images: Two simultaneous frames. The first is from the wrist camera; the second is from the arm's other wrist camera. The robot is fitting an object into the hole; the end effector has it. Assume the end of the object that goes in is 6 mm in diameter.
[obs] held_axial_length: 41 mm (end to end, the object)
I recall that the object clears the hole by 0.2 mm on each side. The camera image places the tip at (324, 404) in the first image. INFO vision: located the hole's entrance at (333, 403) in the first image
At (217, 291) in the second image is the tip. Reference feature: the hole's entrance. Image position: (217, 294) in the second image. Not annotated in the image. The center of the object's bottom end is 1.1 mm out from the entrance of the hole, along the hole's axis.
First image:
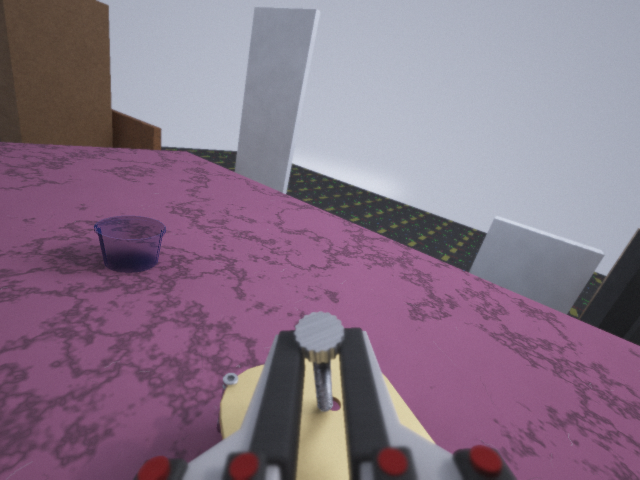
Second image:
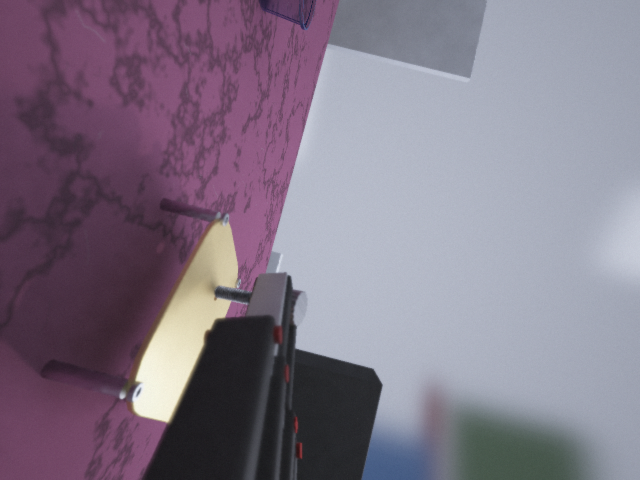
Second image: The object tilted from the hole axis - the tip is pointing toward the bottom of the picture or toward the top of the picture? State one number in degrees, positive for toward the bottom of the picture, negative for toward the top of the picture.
2
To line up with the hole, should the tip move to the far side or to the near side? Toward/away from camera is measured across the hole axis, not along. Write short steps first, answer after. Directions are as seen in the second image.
The second image: tip at (217, 291), hole at (217, 294)
The first image: tip at (324, 404), hole at (333, 403)
Let g be the gap along the axis, d the offset away from the second image's camera, and s the offset downward in the second image
s ≈ -1.3 mm
In the second image it looks 0.0 mm out along the axis: 0.96 g + 0.28 d = 0.0
In the first image it looks -1.3 mm out along the axis: 0.67 g + 0.67 d - 0.33 s = -1.3
Solving: g = 1.1 mm, d = -3.6 mm
Final answer: far side
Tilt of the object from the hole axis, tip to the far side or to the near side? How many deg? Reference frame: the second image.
20° to the far side
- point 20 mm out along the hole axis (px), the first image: (346, 363)
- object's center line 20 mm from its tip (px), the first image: (322, 372)
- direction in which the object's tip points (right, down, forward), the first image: [0.05, 0.82, 0.57]
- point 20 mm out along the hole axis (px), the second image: (258, 305)
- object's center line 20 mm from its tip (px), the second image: (255, 299)
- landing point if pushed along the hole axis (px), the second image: (215, 291)
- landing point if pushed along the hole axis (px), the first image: (324, 406)
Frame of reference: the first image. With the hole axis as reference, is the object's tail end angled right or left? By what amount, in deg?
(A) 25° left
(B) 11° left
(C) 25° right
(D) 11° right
B
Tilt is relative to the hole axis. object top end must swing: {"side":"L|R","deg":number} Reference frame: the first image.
{"side":"R","deg":11}
